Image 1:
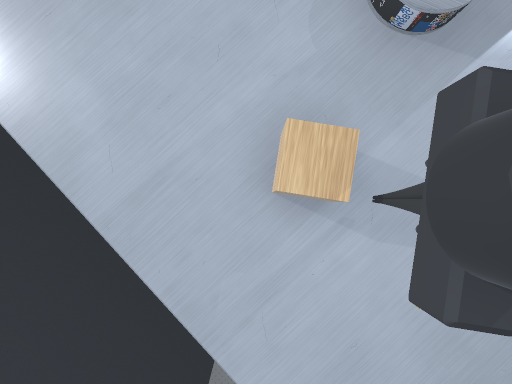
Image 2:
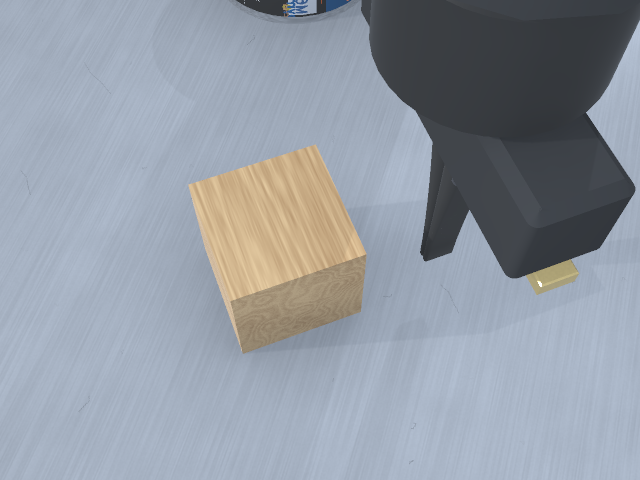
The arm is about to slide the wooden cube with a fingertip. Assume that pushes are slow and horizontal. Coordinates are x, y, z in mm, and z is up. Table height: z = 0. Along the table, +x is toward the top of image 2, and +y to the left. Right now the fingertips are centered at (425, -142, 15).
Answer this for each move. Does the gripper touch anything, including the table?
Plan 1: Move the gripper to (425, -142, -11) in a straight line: Yes.
